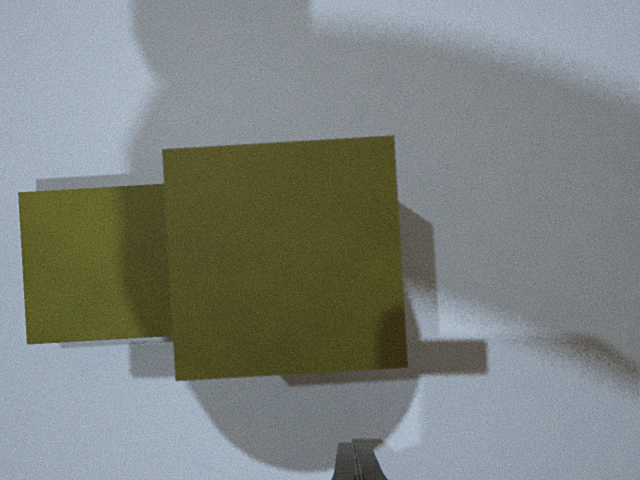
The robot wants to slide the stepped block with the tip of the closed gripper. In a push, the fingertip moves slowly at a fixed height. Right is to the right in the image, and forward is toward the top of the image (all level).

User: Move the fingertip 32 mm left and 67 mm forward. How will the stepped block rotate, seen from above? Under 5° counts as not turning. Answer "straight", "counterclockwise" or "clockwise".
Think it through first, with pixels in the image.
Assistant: The push goes from [354, 462] to [253, 254].
In the image, it goes mostly up.
The center of mass is at [251, 255]. Projected to the push's height, it's at [256, 254].
The push's line passes through the center of mass.
Pushing up, through the center of mass, slides it with almost no turn.
Answer: straight
